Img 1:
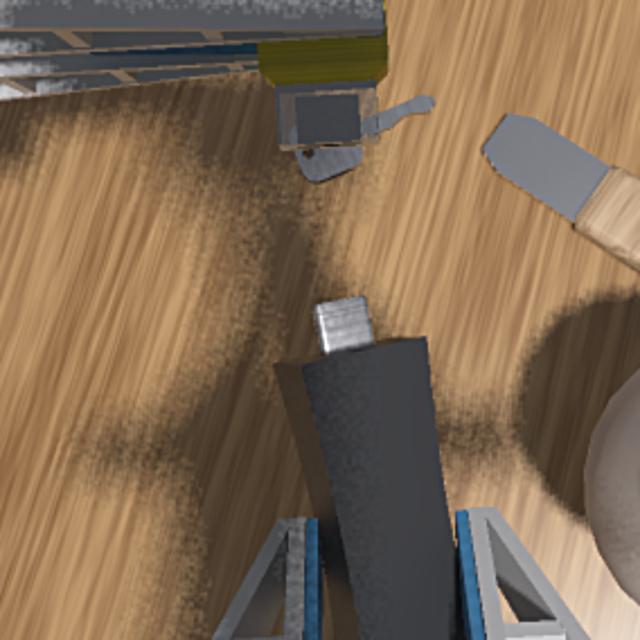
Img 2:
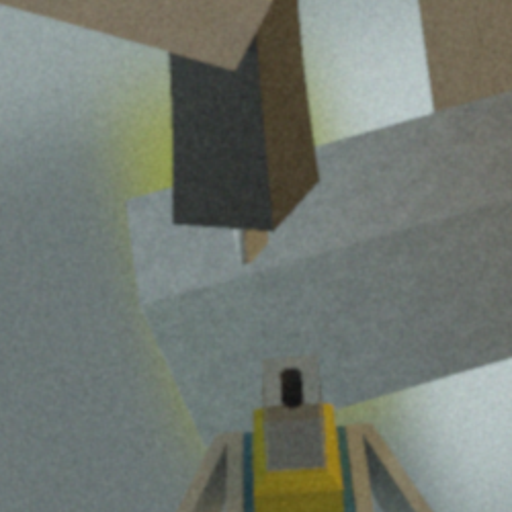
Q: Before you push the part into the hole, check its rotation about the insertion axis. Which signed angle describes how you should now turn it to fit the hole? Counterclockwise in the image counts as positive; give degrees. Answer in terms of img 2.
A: +21°

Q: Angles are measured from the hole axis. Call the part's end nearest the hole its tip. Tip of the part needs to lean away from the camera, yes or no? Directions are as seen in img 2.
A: Yes

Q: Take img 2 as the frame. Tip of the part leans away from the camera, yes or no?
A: No

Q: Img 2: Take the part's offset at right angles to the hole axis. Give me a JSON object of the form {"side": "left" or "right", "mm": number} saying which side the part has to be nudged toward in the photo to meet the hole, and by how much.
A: {"side": "right", "mm": 3.0}

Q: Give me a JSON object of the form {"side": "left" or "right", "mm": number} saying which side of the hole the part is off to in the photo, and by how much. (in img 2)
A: {"side": "left", "mm": 3.0}

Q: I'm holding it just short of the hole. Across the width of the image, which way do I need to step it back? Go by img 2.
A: To the right.

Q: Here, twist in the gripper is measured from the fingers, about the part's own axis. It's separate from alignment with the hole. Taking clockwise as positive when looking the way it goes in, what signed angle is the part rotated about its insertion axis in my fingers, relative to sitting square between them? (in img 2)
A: 21°

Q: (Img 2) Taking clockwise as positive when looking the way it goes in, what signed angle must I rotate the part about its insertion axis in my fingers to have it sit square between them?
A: -21°
